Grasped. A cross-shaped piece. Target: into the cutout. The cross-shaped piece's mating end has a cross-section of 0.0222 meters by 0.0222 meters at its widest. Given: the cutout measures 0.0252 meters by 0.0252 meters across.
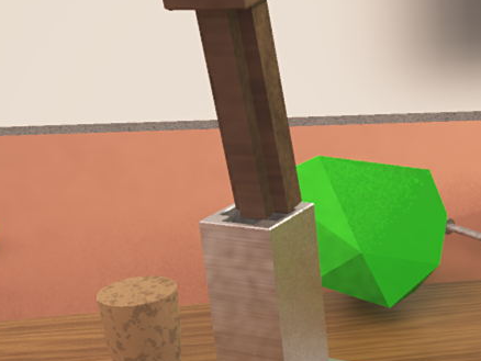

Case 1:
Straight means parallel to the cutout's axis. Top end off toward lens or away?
toward
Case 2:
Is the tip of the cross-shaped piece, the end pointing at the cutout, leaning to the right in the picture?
Yes
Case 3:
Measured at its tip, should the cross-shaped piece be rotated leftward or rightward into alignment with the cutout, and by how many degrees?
Leftward, 4.2°
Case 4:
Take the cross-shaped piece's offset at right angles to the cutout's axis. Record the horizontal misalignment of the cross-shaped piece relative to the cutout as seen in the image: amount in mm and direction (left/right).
4.6 mm right
